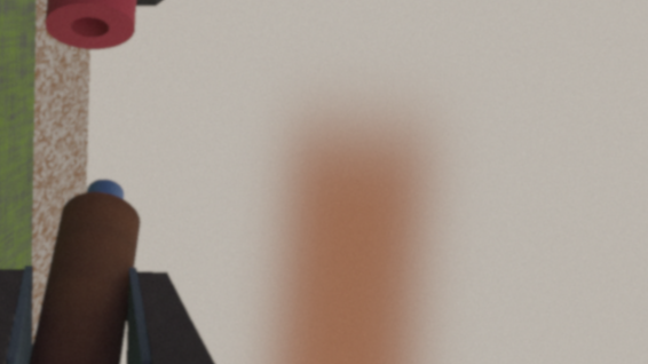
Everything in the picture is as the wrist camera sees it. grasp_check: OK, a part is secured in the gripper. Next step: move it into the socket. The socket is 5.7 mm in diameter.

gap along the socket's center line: 23.7 mm
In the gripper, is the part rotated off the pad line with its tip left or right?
right
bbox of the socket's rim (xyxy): [70, 17, 109, 37]
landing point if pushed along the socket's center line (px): (113,46)
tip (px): (105,191)
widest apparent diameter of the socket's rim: 39 px
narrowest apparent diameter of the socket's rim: 20 px
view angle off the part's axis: 47°
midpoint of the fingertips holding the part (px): (79,316)
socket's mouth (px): (90,27)
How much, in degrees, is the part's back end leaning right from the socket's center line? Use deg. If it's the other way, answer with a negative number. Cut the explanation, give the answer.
-5
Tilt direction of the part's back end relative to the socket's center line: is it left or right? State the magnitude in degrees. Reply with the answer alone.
left, 5°
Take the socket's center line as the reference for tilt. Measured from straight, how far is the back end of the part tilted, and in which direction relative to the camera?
22°, toward the camera
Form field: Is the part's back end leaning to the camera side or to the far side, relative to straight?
The back end leans 22° to the camera side.
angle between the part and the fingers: 35°
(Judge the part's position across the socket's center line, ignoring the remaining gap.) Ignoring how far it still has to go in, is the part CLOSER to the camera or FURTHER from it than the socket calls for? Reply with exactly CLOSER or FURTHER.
FURTHER
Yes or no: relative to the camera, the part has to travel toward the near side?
Yes
